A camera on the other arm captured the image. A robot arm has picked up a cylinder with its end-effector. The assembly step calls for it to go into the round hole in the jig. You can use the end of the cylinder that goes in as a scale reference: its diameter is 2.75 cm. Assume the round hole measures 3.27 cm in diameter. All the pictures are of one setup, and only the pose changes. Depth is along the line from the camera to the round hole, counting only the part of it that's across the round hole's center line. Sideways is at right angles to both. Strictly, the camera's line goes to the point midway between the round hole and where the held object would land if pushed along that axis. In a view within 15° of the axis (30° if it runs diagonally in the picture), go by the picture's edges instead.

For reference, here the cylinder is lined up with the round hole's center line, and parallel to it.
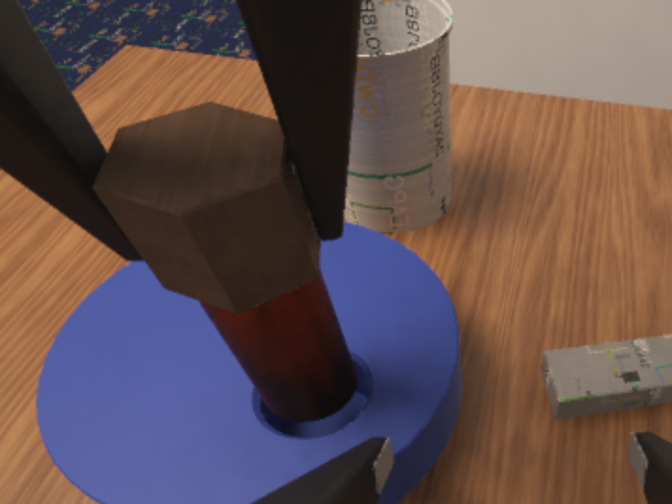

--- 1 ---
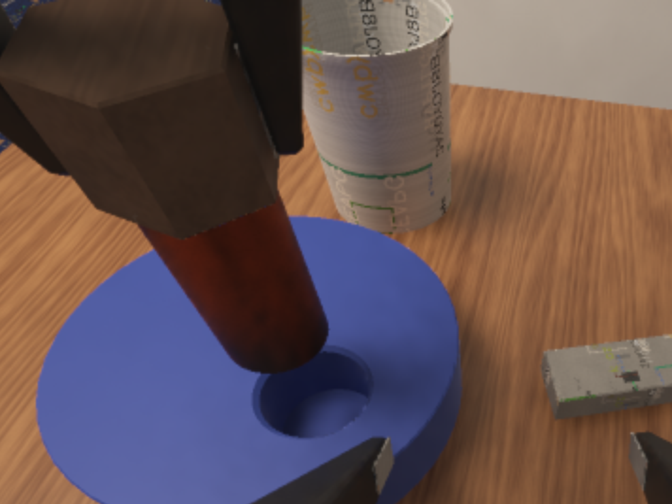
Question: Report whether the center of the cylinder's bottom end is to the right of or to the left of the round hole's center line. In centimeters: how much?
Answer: Left, 0.19 cm

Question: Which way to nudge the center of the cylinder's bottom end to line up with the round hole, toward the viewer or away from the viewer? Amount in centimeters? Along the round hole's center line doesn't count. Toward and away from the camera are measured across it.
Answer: Toward, 0.65 cm

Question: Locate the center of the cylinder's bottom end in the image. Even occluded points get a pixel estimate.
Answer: [279, 336]

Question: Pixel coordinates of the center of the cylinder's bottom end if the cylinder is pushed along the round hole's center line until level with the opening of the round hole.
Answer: [299, 376]
